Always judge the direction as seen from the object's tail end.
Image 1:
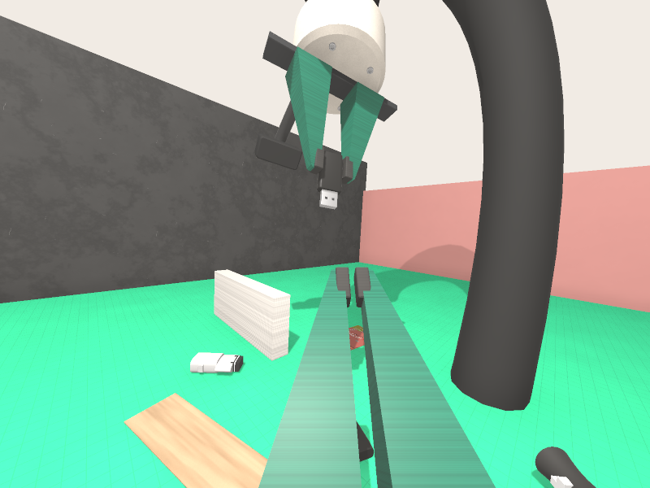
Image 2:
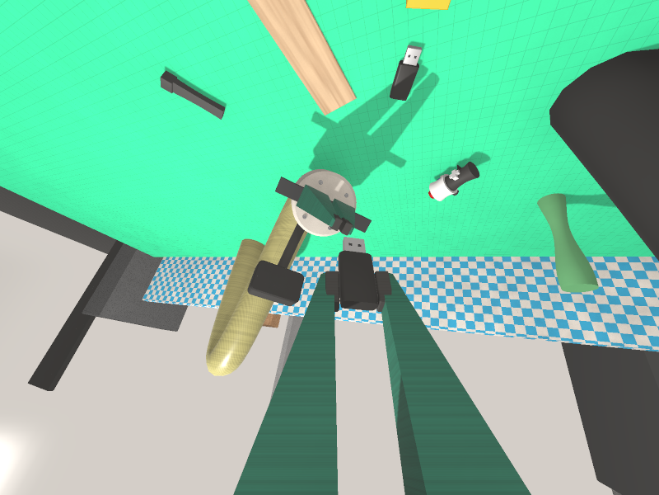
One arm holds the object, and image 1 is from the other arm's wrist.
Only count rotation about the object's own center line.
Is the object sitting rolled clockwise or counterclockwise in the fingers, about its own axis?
Clockwise
